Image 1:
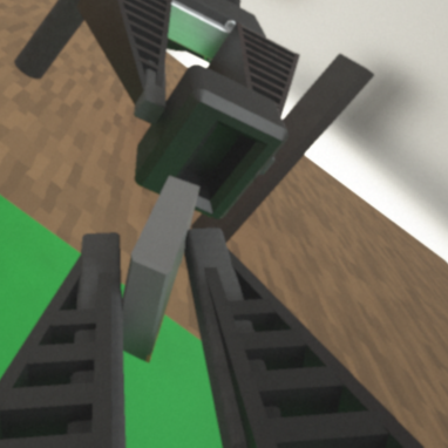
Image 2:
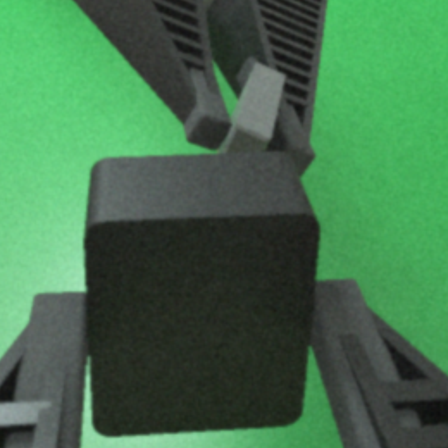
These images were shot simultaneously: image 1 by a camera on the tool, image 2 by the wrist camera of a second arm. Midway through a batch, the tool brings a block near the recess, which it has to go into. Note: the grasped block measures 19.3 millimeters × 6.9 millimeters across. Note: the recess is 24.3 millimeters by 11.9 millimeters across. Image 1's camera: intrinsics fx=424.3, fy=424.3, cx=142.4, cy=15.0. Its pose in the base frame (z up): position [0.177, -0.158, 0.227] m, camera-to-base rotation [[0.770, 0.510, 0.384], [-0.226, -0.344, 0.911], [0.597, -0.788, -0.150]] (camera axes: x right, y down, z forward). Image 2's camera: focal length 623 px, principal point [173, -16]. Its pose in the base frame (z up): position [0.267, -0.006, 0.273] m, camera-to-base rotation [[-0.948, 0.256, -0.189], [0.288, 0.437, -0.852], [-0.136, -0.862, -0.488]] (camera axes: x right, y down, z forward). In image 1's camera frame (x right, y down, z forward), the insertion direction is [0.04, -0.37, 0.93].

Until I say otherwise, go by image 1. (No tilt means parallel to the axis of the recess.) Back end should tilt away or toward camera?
away
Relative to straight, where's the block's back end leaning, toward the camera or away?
It's leaning toward the camera.
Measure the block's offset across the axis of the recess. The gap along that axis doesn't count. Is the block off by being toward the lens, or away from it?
Toward the lens, 7 mm.
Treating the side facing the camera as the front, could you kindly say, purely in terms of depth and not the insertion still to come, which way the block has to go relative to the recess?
Toward the back
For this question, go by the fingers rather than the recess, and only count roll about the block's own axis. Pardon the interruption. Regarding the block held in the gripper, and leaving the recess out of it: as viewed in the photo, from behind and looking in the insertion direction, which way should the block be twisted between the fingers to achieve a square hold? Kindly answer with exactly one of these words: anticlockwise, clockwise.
anticlockwise
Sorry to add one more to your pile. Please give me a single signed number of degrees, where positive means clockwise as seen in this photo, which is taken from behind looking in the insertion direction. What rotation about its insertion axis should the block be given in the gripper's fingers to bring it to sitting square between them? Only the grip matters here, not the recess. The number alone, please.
-10
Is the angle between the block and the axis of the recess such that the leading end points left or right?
Right
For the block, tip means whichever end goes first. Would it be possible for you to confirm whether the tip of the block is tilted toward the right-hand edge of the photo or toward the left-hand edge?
It is tilted toward the right-hand edge.
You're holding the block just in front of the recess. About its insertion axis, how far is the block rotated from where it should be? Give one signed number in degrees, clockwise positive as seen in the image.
-19°
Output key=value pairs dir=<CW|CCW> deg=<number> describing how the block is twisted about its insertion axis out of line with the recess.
dir=CCW deg=19
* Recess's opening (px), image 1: [214, 169]
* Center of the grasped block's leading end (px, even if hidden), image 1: [176, 217]
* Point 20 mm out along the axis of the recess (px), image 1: [224, 230]
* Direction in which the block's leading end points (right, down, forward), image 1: [0.31, -0.17, 0.94]
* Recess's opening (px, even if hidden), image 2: [177, 251]
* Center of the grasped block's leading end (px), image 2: [234, 170]
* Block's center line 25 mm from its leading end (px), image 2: [254, 103]
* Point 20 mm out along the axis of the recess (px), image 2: [169, 174]
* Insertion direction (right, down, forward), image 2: [0.07, 0.32, -0.95]
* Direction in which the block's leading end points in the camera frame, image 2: [-0.27, 0.35, -0.90]
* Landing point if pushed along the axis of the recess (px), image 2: [255, 251]
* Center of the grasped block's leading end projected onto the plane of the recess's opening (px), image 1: [173, 152]
